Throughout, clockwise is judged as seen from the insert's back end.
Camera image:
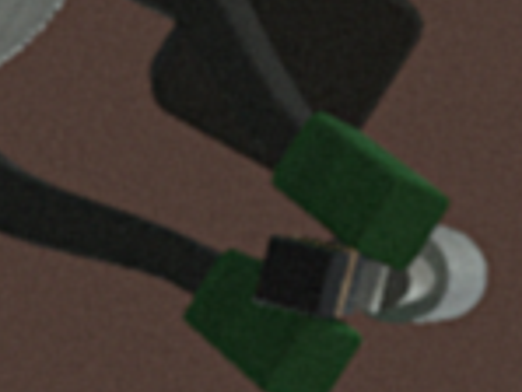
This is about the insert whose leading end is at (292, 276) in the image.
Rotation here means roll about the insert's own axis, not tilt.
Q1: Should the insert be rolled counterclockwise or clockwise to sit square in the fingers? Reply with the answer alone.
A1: counterclockwise
